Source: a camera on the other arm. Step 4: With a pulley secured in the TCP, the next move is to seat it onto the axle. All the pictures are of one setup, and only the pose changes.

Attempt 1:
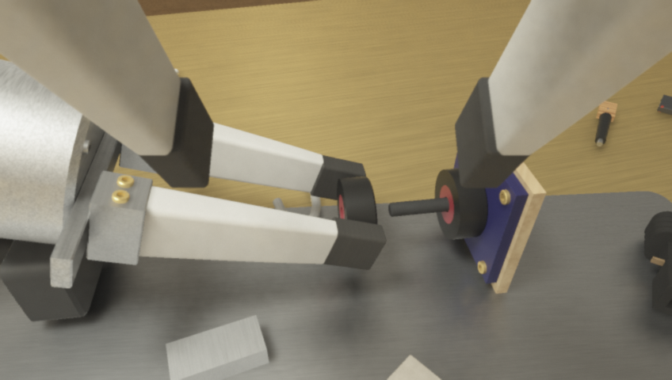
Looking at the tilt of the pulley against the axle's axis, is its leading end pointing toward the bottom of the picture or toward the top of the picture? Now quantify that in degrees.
0 deg
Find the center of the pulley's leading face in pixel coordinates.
x=370, y=211

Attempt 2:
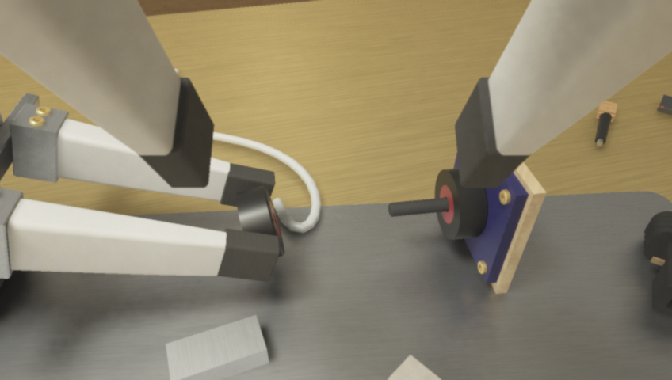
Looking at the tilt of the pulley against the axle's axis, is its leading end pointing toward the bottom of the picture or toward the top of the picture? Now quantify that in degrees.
up, 11 deg
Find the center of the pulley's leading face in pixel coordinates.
x=275, y=219

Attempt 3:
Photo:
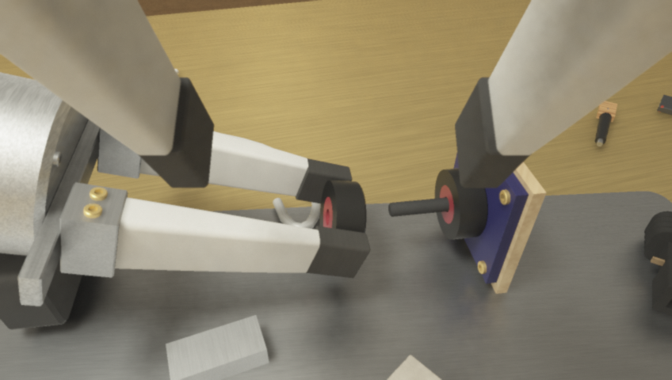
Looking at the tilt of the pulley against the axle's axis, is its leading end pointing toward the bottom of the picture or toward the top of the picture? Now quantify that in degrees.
down, 7 deg
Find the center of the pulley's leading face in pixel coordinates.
x=355, y=217

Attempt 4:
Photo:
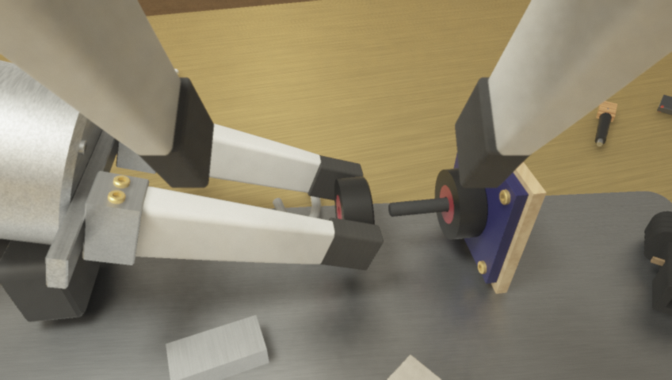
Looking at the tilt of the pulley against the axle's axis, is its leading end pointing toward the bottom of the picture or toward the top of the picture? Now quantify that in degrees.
0 deg
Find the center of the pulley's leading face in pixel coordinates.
x=367, y=212

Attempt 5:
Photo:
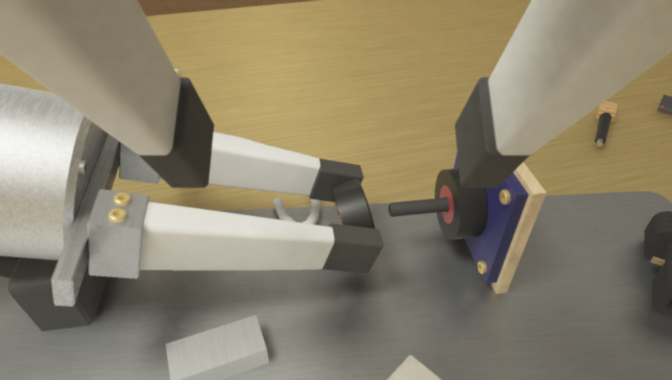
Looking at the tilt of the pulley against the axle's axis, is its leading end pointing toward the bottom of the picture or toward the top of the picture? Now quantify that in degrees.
up, 11 deg
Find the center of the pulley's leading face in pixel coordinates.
x=367, y=212

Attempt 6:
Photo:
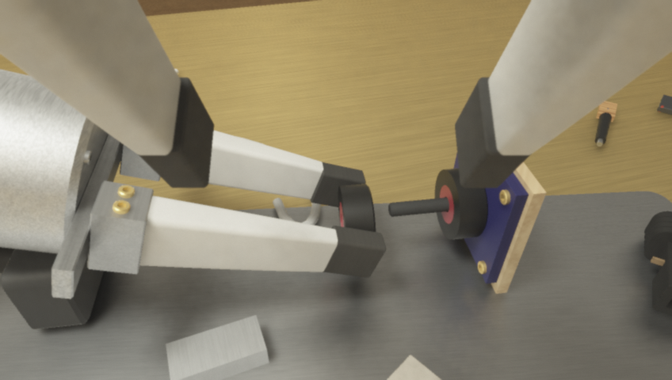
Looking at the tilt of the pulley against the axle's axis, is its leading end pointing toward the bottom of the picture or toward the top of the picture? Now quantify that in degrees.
down, 1 deg
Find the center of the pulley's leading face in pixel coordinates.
x=370, y=219

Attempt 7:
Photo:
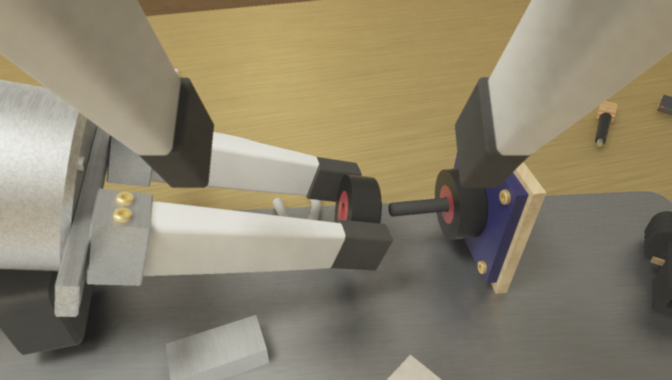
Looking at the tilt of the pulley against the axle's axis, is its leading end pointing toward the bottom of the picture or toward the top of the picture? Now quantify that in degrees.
down, 10 deg
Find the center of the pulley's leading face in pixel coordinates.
x=370, y=213

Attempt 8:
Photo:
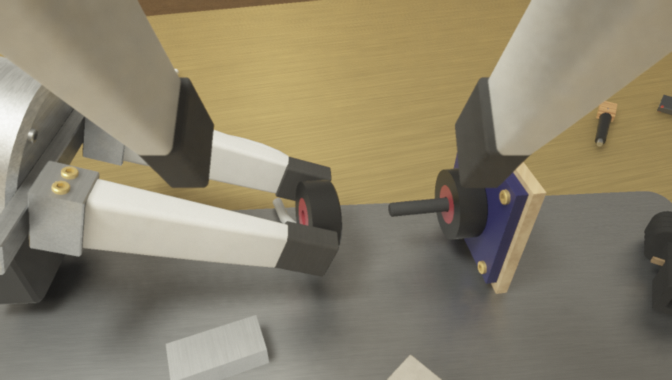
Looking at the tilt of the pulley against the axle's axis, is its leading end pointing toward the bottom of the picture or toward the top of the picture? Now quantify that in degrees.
0 deg
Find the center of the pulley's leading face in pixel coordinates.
x=331, y=215
